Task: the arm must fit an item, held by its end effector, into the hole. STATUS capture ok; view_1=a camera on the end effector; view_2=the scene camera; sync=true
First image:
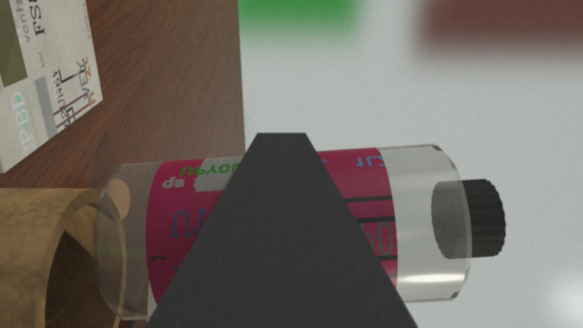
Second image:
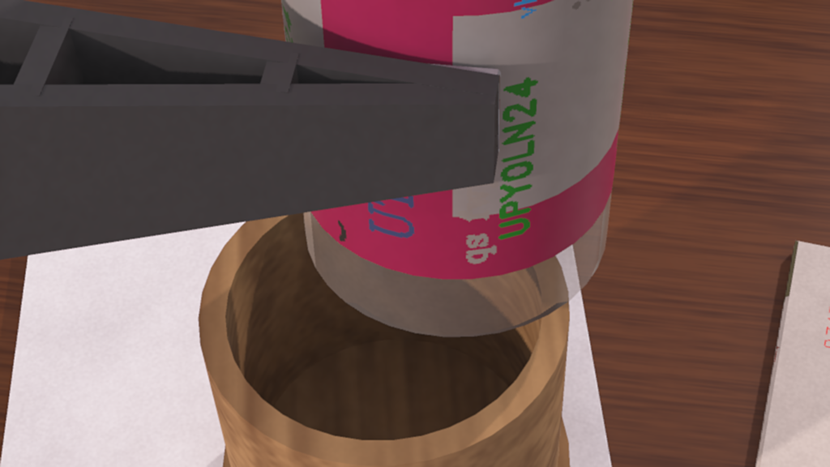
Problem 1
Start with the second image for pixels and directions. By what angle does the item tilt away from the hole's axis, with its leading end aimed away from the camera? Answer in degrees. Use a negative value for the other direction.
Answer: -4
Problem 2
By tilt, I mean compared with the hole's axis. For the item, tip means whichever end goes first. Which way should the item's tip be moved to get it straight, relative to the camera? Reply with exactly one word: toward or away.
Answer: away
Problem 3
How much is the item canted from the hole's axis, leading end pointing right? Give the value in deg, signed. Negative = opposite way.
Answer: -1
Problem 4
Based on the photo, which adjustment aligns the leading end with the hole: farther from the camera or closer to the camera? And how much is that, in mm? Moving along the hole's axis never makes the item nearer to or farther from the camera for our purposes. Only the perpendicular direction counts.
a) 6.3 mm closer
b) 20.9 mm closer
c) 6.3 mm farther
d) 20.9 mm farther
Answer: a
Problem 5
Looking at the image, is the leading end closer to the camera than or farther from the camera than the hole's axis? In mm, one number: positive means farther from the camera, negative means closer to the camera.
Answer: 6.3
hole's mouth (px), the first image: x=91, y=286
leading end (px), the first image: x=125, y=239
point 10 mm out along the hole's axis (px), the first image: x=128, y=286
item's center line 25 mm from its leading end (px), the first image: x=215, y=234
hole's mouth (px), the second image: x=383, y=304
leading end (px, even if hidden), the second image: x=455, y=231
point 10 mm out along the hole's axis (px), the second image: x=380, y=260
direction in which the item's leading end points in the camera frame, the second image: [0.02, 0.69, 0.72]
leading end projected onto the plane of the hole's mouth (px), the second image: x=456, y=266
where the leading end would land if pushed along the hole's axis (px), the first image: x=96, y=239
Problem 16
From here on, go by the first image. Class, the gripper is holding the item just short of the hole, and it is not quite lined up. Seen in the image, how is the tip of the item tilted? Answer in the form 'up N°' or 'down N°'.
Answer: down 3°
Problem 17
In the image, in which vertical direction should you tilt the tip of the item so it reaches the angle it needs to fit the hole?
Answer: Up
